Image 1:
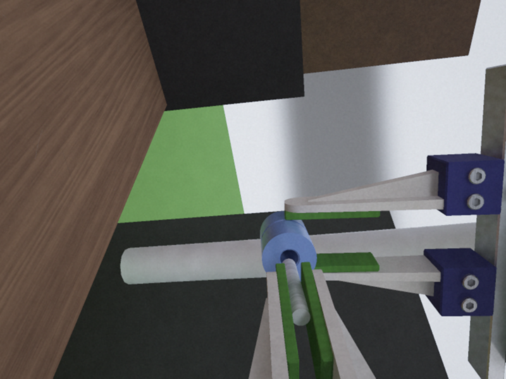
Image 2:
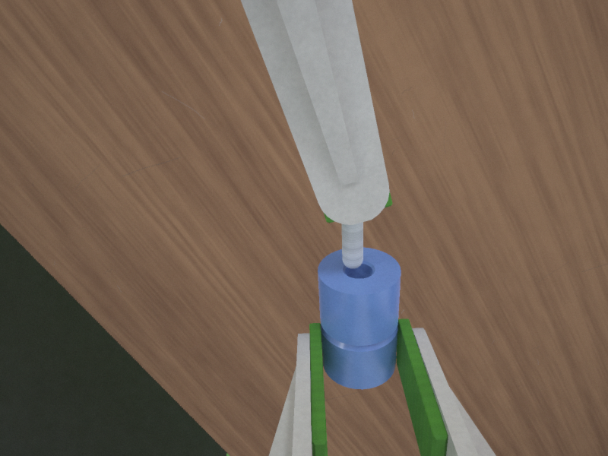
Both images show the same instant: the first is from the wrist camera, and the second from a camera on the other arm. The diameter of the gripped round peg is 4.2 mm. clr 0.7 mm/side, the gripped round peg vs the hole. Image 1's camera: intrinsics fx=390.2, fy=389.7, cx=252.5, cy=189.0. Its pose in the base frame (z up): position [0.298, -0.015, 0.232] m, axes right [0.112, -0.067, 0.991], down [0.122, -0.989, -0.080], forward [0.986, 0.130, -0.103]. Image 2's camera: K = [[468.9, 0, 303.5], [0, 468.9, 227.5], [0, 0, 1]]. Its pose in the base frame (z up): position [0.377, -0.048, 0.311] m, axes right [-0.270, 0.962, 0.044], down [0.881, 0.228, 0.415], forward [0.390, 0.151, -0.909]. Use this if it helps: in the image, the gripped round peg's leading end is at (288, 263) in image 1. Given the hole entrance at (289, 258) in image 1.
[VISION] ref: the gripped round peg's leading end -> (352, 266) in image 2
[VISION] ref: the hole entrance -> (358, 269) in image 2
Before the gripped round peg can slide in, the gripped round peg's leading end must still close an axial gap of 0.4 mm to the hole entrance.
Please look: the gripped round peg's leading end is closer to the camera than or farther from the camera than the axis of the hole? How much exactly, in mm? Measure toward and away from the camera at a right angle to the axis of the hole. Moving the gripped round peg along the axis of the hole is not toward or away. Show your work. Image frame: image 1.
Image 1: tip at (288, 263), hole at (289, 258)
Image 2: tip at (352, 266), hole at (358, 269)
Let g be the gap along the axis, d the offset away from image 1's camera, and s the offset to the right in image 1
s ≈ -0.6 mm
In image 1 it looks 1.1 mm out along the axis: 0.38 g + 0.92 d + 0.01 s = 1.1
In image 2 it looks 0.5 mm out along the axis: 0.82 g - 0.17 d - 0.55 s = 0.5
Solving: g = 0.4 mm, d = 1.0 mm
So: Farther, 1.0 mm
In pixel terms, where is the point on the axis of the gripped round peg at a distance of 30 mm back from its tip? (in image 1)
(300, 314)
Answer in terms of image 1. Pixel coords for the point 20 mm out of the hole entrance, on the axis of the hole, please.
(296, 288)
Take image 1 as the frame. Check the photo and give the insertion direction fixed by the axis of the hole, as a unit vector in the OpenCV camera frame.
[0.00, -0.20, 0.98]
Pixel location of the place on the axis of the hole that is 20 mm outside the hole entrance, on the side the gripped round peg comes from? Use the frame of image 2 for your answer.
(359, 177)
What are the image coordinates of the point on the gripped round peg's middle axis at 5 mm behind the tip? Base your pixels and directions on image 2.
(352, 245)
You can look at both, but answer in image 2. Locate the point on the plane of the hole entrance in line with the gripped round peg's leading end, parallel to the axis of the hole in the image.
(352, 268)
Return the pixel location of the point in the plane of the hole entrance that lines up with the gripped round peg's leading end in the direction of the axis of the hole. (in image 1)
(288, 262)
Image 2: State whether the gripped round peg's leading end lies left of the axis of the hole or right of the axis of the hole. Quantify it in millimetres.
Left, 1.2 mm
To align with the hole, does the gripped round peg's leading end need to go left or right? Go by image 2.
Right
